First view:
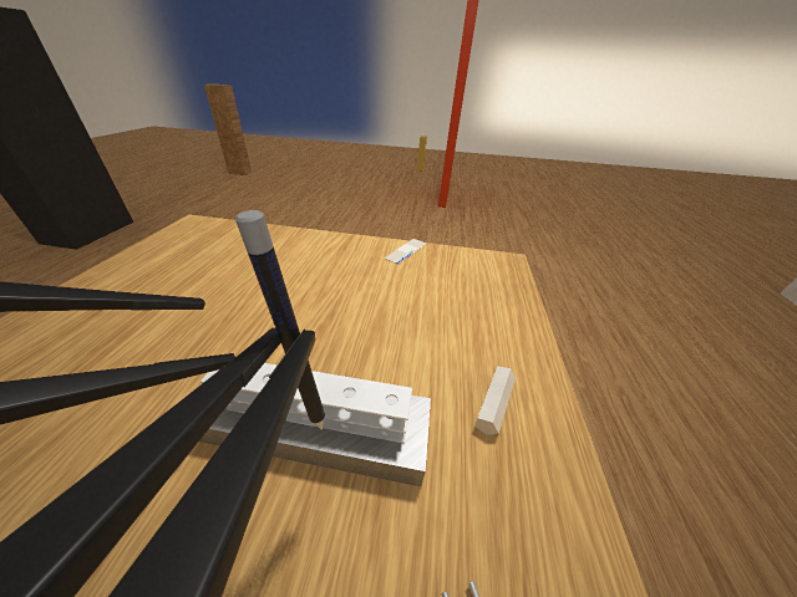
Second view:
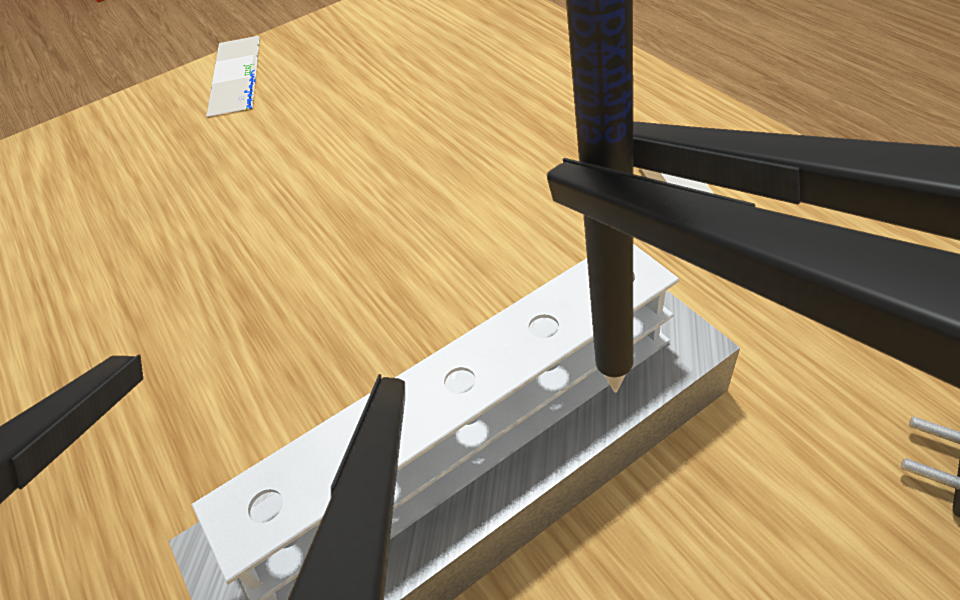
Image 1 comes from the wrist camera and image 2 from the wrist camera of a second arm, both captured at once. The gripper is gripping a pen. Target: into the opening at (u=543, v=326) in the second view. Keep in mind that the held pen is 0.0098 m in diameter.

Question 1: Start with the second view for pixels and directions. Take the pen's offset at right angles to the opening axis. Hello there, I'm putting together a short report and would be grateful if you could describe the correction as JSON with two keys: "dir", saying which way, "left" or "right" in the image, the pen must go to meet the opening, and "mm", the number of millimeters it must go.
{"dir": "left", "mm": 21}
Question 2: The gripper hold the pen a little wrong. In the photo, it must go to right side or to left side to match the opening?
Left side
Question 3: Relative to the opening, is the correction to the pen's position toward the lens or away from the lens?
Away from the lens
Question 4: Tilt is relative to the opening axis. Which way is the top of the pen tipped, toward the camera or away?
toward
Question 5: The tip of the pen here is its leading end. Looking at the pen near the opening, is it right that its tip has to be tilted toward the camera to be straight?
Yes
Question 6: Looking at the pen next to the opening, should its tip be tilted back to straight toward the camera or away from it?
Its tip should be tilted back toward the camera.
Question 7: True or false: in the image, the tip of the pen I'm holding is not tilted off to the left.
True
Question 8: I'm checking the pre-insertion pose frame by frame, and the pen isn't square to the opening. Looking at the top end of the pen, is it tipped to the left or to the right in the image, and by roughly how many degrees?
To the left, about 3°
